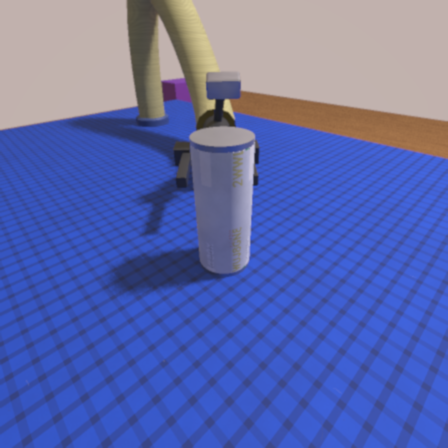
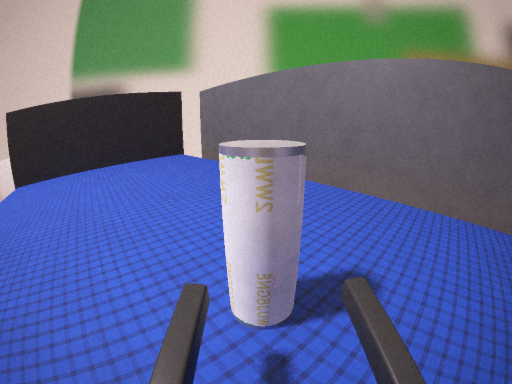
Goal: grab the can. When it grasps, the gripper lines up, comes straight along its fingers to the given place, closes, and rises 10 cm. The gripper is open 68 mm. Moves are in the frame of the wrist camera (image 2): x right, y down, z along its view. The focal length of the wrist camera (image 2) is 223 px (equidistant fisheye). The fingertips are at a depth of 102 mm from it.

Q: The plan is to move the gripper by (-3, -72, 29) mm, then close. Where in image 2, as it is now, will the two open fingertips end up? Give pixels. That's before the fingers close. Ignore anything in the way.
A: (212, 156) and (324, 156)

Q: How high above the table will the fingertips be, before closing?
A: 127 mm

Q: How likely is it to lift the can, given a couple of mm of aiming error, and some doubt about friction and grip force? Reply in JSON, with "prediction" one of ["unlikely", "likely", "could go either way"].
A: {"prediction": "likely"}
